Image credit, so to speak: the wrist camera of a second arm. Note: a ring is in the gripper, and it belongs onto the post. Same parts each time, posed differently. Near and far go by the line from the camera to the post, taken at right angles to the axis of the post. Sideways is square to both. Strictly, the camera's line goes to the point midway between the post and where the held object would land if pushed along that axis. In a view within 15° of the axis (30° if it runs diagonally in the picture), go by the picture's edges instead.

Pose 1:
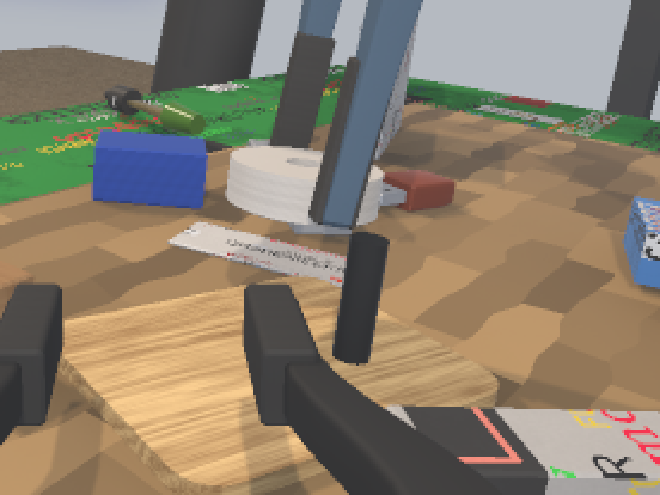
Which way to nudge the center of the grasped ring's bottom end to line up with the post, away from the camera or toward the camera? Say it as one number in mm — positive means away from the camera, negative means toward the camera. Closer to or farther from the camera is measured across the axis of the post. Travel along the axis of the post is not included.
-10.4

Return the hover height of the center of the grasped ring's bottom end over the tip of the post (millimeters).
1.8 mm

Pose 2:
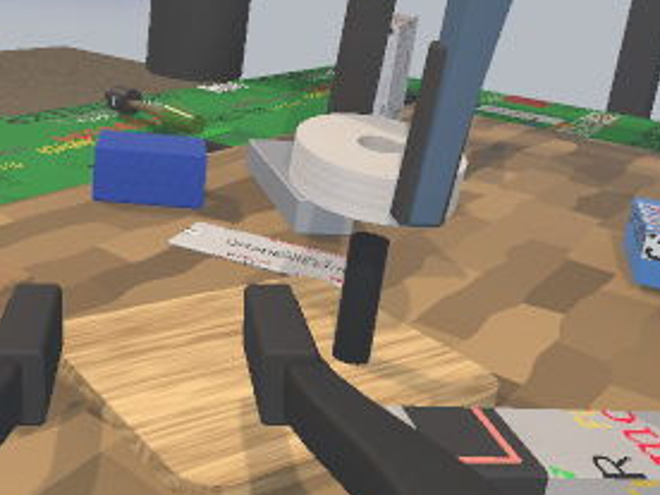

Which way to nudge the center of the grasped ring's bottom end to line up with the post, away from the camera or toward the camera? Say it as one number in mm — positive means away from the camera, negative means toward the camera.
+0.9

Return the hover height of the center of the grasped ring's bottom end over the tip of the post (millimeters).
11.3 mm

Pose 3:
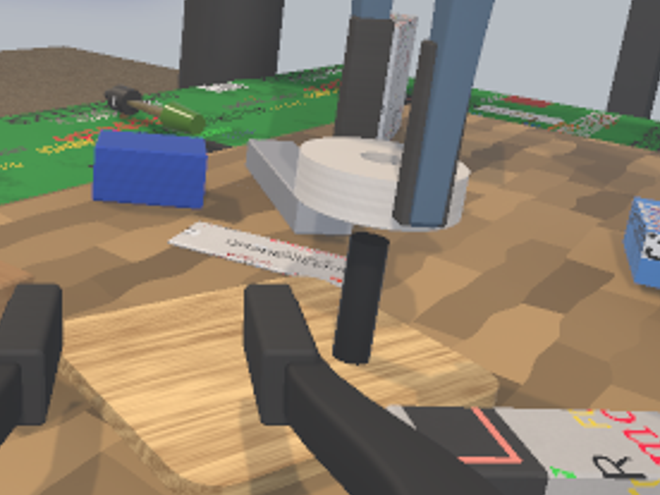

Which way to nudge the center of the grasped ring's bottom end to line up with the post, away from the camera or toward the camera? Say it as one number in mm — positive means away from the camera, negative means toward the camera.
0.0

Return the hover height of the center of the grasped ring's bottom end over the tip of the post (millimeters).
7.9 mm

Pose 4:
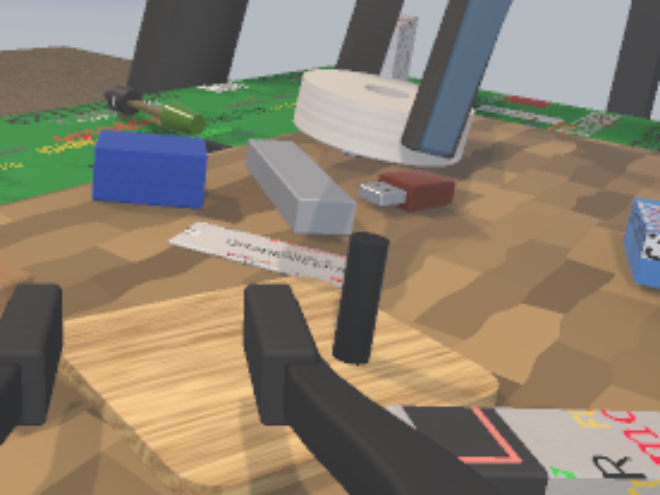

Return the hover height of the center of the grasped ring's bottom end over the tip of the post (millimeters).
21.7 mm

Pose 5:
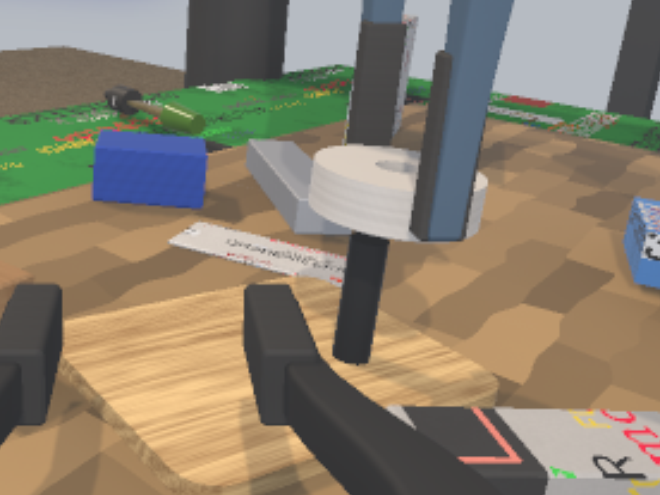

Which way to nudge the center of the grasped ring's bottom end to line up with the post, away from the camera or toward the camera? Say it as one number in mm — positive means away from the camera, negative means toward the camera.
+2.6

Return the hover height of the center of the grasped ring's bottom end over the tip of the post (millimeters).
7.2 mm

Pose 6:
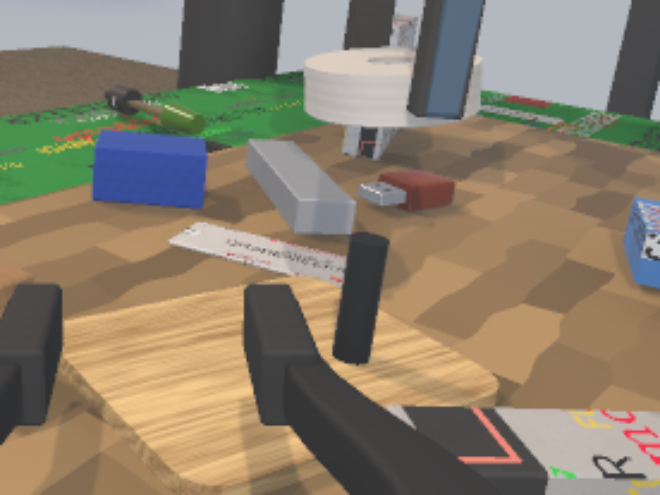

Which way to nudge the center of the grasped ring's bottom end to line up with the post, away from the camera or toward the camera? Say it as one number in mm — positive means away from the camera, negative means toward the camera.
+0.1

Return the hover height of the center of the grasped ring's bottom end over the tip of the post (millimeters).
28.0 mm

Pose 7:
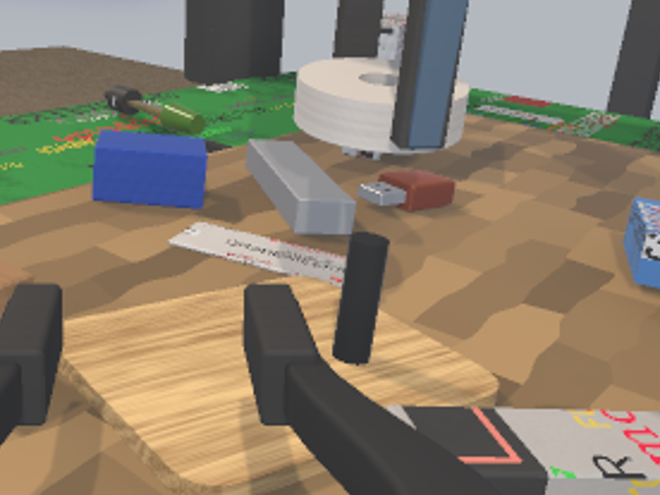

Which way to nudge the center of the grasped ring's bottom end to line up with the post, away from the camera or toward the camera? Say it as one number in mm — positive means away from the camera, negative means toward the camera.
-3.2

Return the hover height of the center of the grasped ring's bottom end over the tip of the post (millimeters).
23.6 mm

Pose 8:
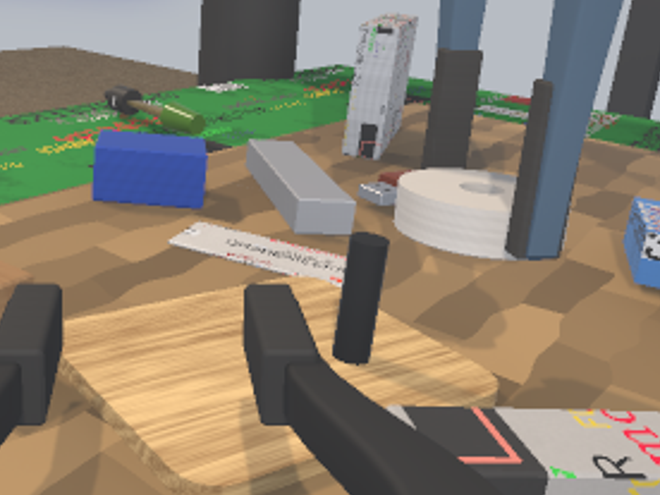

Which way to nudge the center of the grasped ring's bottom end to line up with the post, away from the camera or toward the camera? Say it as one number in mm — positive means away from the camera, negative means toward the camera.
-9.8

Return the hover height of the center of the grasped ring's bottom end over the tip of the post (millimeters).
2.6 mm
